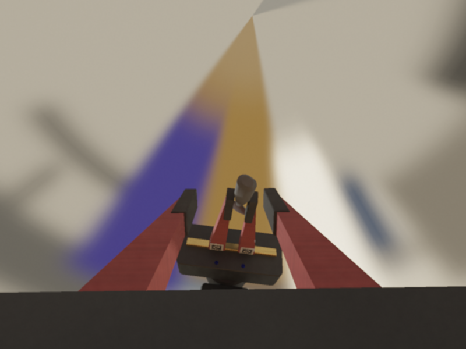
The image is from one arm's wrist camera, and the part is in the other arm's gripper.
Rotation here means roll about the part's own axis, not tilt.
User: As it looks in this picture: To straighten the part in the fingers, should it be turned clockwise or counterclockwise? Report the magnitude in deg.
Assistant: 27° counterclockwise

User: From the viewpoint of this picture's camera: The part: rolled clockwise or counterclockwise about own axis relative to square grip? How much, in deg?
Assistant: 27° clockwise
